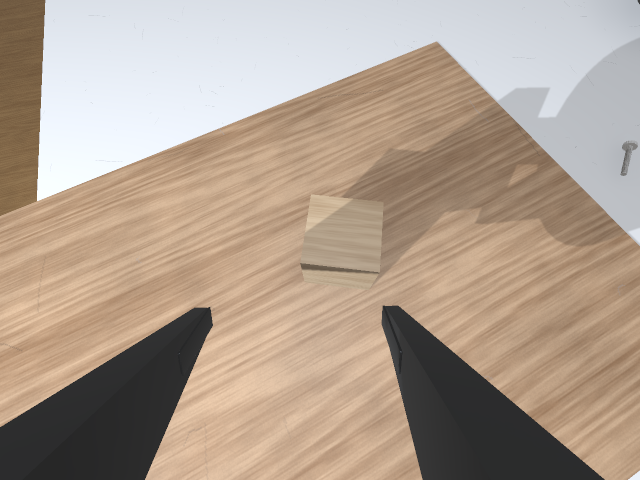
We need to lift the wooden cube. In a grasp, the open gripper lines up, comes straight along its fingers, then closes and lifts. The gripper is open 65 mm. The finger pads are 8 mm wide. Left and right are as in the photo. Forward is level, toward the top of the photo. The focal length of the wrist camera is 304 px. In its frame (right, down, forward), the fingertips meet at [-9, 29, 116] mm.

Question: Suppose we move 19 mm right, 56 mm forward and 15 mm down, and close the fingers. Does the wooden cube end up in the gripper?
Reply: Yes.
